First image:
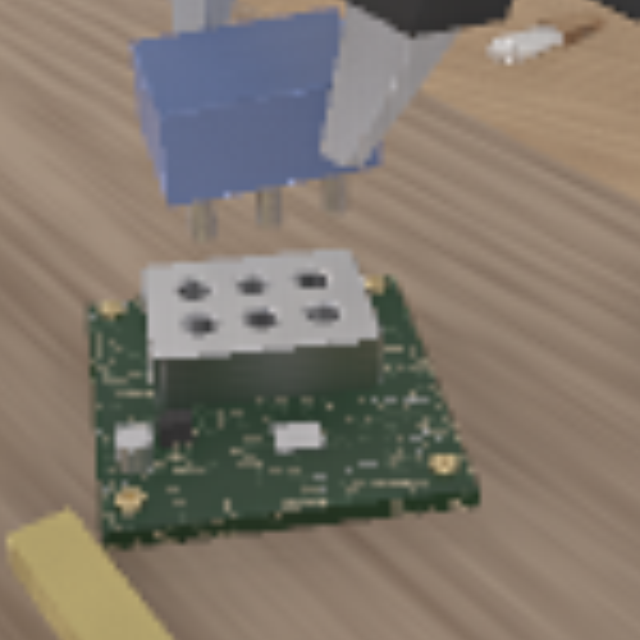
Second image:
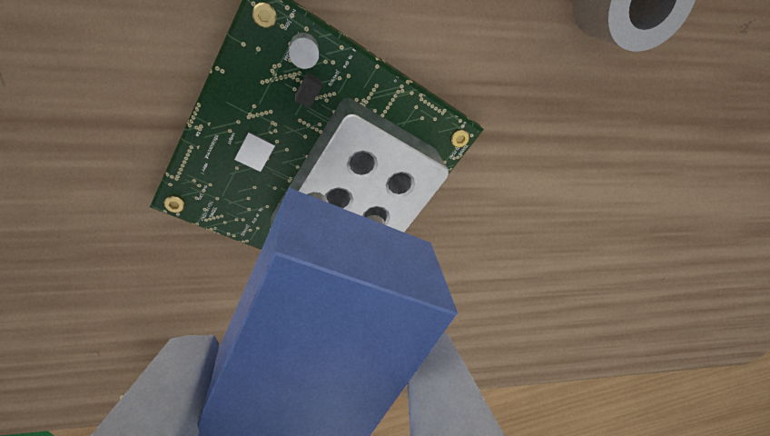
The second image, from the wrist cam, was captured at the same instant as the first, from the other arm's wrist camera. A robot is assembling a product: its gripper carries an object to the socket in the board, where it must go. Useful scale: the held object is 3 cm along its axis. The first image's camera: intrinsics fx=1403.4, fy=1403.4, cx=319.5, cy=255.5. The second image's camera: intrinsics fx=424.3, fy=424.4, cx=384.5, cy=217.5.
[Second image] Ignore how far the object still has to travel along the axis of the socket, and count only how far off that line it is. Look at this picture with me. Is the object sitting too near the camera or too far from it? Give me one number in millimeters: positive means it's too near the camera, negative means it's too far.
+8 mm
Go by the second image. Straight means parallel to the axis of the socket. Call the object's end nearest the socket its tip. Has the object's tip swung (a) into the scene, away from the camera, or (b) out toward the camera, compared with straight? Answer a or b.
a
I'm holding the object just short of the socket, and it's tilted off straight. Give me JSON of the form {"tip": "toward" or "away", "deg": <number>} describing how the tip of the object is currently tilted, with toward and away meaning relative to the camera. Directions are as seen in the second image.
{"tip": "away", "deg": 5.4}
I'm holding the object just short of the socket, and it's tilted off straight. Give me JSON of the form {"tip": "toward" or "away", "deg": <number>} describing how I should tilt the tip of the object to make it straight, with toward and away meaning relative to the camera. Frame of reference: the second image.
{"tip": "toward", "deg": 5.4}
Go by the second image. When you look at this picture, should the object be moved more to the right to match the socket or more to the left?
right
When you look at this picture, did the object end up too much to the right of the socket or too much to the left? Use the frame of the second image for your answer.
left
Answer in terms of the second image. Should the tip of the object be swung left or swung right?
It should be swung left.
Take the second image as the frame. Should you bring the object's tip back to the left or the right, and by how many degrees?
The left, 2.4°
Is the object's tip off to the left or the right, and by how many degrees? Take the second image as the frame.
The right, 2.4°
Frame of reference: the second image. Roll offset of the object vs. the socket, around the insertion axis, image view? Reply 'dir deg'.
ccw 6.4
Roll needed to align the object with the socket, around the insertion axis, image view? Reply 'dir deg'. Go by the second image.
cw 6.4
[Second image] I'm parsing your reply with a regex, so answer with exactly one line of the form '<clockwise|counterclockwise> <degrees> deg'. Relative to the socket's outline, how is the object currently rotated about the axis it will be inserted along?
counterclockwise 6.4 deg
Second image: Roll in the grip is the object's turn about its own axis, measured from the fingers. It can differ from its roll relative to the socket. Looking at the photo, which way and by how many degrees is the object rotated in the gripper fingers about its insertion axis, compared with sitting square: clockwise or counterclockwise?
clockwise, 27.1°
